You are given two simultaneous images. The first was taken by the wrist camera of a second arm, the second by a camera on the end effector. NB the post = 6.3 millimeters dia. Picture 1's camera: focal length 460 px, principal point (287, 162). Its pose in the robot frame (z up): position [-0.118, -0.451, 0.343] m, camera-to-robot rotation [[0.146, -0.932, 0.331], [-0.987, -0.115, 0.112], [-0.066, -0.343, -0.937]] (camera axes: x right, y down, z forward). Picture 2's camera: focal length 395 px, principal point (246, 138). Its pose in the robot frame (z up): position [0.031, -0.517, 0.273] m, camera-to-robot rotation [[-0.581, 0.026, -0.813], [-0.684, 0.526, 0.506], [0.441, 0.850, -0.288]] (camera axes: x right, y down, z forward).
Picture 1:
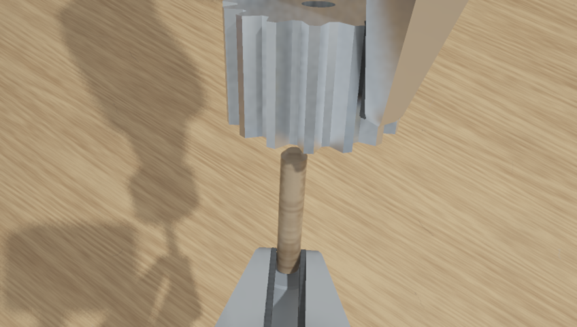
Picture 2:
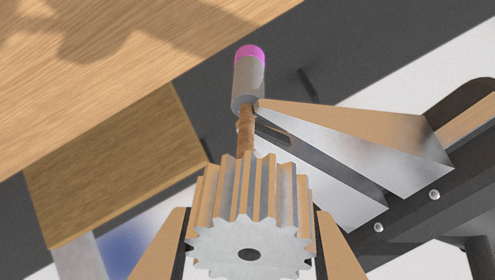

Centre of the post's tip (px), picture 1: (294, 150)
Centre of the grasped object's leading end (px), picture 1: (312, 113)
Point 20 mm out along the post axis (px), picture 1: (299, 67)
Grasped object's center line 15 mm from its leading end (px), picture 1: (316, 45)
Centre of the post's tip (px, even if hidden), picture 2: (244, 172)
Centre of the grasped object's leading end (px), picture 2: (253, 191)
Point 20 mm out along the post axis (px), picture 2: (242, 220)
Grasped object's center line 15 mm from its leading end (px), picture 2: (250, 230)
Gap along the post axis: 10 mm
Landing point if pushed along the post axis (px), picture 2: (254, 168)
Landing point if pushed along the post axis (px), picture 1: (309, 154)
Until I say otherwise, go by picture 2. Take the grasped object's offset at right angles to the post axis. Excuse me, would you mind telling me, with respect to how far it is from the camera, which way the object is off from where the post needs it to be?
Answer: Too near the camera
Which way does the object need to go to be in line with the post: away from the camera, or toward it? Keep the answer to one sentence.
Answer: It needs to go away from the camera.
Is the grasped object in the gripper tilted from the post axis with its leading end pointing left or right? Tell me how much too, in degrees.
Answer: Right, 2°
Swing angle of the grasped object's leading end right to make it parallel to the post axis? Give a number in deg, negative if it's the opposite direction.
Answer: -2
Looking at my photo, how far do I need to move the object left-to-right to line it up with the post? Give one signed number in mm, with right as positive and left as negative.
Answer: -3 mm
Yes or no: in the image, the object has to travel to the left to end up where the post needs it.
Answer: Yes
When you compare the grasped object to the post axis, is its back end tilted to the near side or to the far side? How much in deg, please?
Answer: 0°
